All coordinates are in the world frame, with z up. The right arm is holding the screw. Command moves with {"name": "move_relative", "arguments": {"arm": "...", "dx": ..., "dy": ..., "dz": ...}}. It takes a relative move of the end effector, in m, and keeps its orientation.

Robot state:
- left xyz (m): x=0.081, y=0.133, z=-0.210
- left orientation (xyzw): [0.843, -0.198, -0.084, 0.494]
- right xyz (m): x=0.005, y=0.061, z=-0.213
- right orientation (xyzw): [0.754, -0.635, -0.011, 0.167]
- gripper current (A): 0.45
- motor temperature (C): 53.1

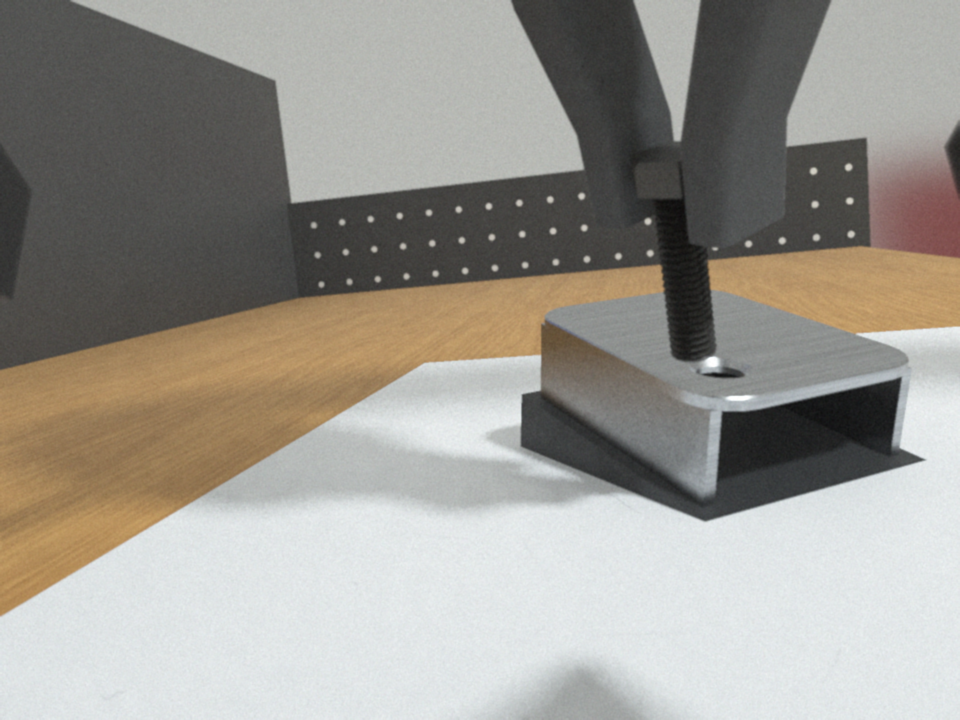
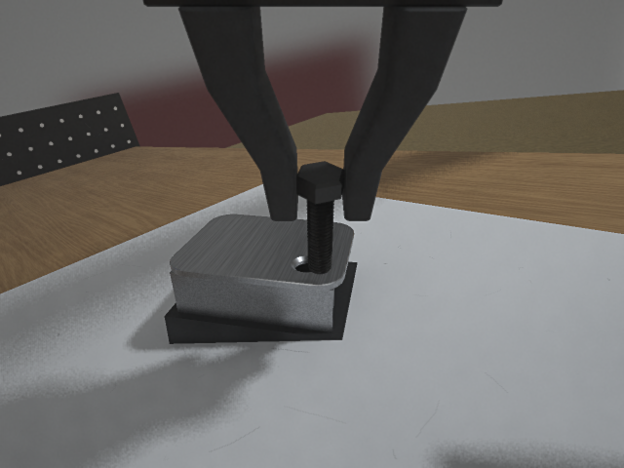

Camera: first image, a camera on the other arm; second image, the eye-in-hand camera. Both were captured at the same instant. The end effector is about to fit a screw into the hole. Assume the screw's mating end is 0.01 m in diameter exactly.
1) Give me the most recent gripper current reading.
0.45 A
